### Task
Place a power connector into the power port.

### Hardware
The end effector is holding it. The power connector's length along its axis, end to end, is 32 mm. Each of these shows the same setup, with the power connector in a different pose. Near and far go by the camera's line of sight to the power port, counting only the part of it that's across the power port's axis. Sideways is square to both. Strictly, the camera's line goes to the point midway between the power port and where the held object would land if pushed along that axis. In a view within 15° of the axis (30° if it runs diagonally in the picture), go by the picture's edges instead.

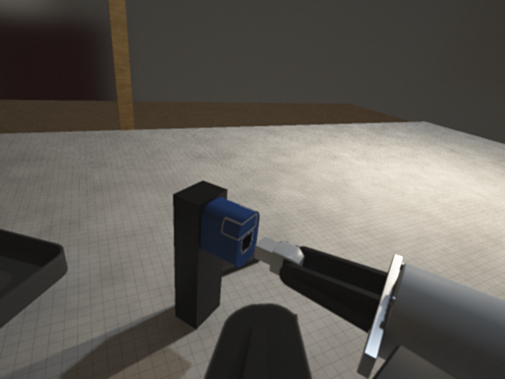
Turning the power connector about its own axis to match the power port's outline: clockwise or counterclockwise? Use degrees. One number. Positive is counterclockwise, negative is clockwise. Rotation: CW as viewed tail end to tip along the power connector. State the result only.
0
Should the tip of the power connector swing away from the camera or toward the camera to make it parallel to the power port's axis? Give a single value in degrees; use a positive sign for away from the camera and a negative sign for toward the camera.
0
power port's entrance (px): (246, 242)
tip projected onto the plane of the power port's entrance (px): (246, 242)

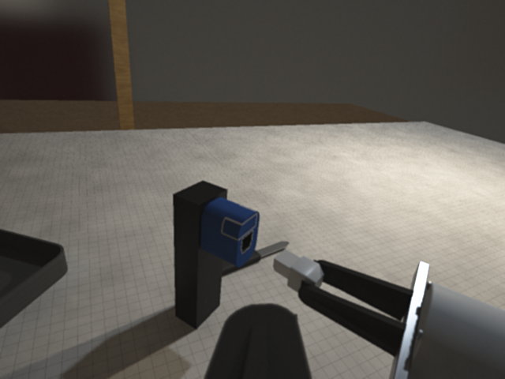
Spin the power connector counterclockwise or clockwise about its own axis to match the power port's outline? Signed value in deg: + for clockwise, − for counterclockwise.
4
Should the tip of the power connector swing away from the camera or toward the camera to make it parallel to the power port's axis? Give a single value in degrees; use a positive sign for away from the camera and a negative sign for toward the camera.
-7
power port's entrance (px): (246, 242)
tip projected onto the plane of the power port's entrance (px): (247, 246)

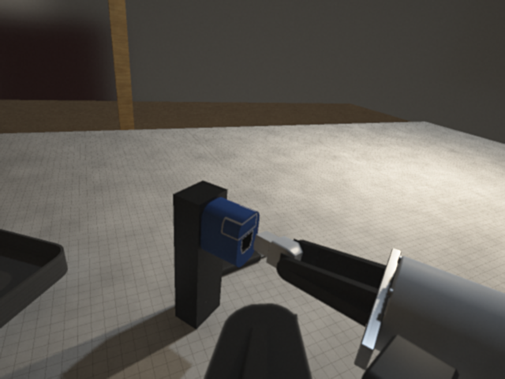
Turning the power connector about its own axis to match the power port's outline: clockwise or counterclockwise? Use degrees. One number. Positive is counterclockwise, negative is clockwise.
12
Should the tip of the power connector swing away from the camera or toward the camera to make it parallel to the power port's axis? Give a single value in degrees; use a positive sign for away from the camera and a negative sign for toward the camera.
-6
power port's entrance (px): (246, 242)
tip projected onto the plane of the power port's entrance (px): (249, 236)

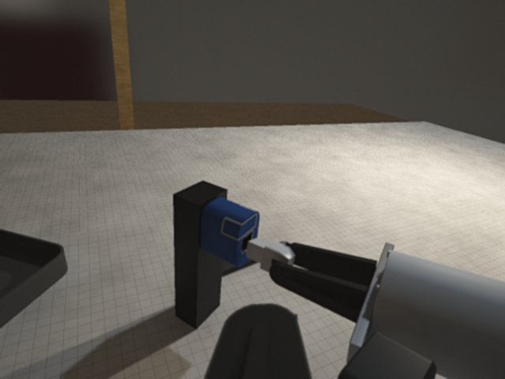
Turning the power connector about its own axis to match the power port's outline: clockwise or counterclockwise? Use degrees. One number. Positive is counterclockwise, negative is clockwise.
15
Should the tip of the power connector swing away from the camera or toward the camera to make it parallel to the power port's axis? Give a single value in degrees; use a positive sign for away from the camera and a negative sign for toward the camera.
-3
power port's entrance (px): (246, 242)
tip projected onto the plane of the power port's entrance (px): (246, 245)

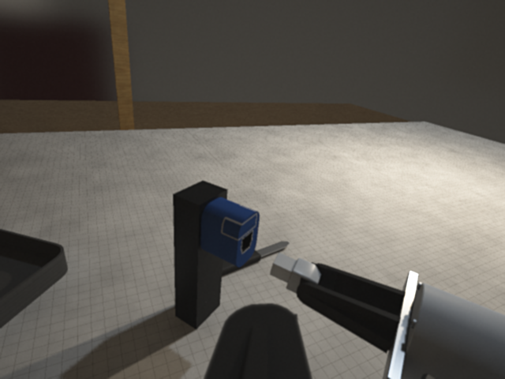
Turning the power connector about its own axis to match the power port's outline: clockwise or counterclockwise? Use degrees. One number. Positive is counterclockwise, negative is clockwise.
0
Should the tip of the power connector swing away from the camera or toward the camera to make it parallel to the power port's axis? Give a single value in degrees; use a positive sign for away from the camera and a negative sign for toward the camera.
11
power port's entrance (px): (246, 242)
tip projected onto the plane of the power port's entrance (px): (245, 251)

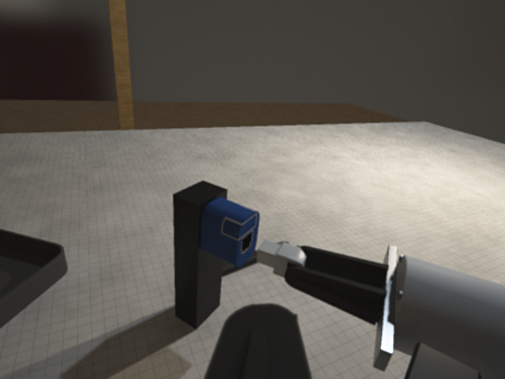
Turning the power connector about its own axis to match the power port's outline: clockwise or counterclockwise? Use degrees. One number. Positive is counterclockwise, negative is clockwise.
1
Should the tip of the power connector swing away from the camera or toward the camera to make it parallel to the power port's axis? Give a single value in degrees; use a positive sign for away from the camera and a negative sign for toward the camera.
5
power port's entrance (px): (246, 242)
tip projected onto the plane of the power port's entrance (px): (246, 245)

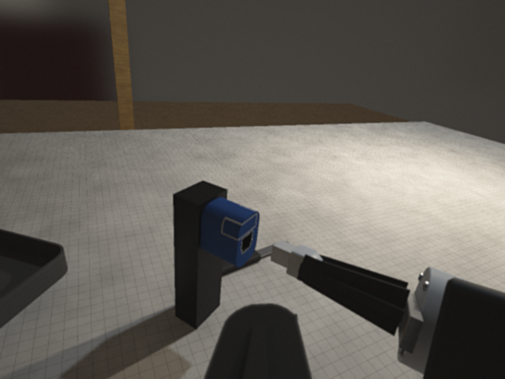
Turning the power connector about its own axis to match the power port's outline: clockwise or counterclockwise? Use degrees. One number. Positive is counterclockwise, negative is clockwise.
11
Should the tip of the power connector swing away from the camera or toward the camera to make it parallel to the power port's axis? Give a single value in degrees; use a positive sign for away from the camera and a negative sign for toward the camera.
0
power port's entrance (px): (246, 242)
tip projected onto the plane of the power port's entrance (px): (248, 238)

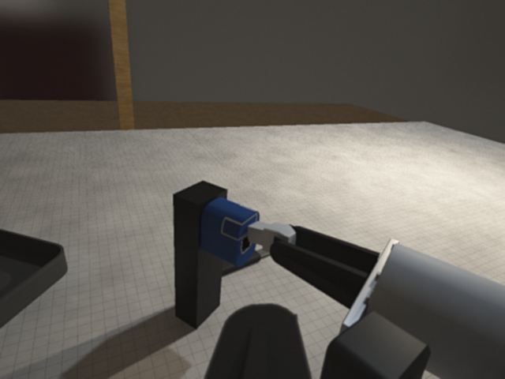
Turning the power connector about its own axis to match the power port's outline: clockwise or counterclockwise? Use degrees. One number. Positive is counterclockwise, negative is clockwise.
8
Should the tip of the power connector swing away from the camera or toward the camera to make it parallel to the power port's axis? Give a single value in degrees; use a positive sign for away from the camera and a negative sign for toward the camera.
-8
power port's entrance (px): (246, 242)
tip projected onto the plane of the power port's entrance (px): (250, 230)
